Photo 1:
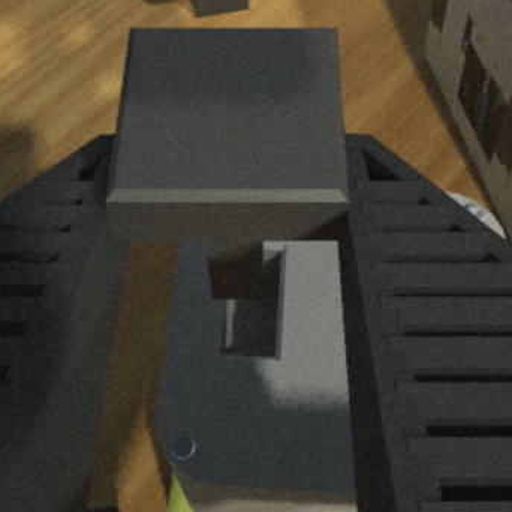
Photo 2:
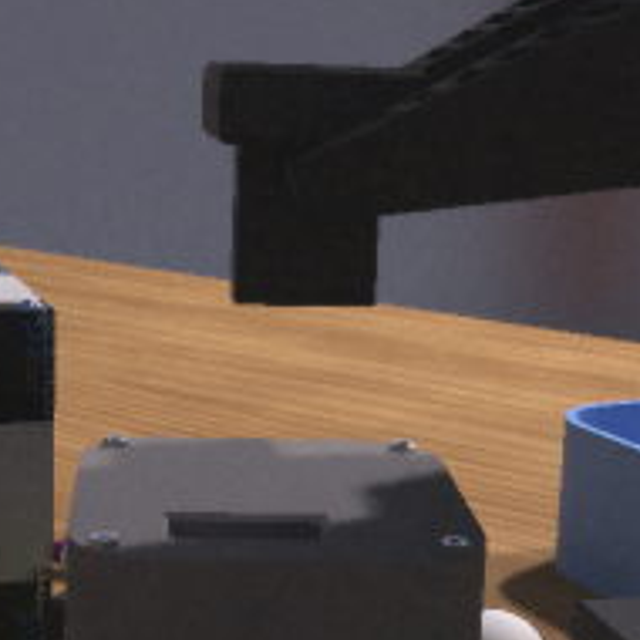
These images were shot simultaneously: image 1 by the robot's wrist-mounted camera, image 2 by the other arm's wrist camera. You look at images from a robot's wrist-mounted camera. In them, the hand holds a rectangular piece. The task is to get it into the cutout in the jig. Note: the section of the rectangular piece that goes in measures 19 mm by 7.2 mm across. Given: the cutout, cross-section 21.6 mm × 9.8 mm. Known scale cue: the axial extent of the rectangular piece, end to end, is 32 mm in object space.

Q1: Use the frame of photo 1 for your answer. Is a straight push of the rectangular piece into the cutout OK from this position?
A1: No. Swing the rectangular piece's top 2° to the left, pivoting on its bottom. Roll it 3° clockwise, as seen from its top. Shift the rectangular piece 6.6 mm away from the viewer. Then push it straight in.
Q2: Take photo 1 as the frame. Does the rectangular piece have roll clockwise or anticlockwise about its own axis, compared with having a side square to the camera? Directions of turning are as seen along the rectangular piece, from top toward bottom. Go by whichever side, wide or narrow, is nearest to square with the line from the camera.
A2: Clockwise
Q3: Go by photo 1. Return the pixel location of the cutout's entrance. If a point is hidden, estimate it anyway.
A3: [251, 297]
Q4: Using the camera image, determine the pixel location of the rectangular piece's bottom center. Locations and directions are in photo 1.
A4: [239, 241]
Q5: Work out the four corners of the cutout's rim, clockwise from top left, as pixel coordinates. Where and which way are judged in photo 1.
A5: [230, 245], [281, 247], [275, 354], [219, 352]
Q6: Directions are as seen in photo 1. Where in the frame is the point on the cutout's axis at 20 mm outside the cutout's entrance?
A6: [244, 242]
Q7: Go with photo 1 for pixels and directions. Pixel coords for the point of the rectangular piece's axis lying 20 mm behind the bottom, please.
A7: [234, 162]
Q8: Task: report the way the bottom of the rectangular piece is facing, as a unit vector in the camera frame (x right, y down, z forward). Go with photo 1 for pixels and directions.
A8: [0.00, 0.60, 0.80]
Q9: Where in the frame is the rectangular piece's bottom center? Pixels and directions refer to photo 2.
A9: [302, 302]
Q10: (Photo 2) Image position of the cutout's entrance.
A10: [246, 525]
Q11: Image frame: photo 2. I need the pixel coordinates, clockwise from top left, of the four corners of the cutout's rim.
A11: [168, 513], [320, 516], [327, 538], [168, 535]
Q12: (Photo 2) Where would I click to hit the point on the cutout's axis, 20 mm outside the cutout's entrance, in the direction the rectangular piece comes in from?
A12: [251, 385]
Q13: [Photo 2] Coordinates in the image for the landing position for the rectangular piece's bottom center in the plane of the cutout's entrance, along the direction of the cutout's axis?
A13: [293, 525]
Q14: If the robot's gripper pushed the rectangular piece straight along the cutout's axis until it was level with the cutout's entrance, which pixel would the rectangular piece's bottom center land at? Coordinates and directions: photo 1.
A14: [251, 331]
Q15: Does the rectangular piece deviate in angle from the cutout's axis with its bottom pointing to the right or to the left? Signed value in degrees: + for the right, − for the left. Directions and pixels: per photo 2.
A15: 0
